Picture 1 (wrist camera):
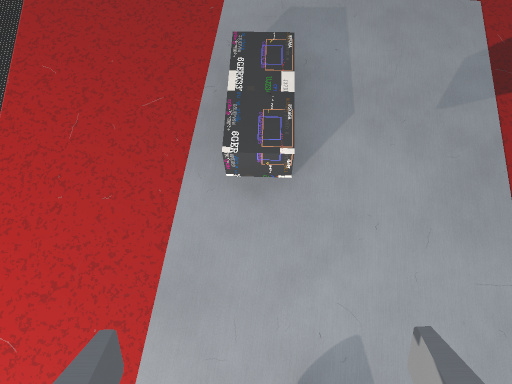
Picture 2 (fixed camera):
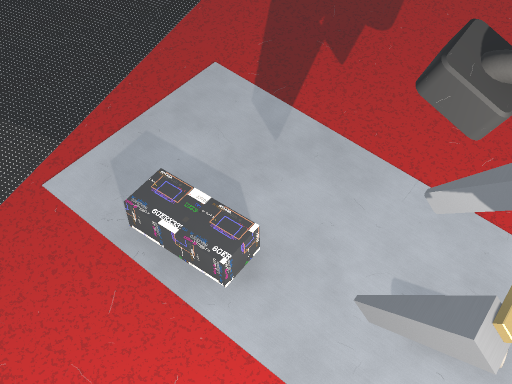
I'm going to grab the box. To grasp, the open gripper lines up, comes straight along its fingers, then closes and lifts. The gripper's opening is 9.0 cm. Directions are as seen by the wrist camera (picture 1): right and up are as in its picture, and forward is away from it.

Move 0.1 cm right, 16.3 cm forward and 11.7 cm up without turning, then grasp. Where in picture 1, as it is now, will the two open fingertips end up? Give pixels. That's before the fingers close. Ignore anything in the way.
[199, 98] and [323, 95]

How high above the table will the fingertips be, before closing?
1.3 cm

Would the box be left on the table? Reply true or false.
false

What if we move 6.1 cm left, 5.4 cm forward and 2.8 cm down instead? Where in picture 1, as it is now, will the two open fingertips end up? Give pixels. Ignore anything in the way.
[25, 362] and [225, 360]

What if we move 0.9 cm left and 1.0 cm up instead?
[90, 316] and [380, 313]

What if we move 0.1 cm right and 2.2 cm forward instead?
[143, 324] and [389, 321]
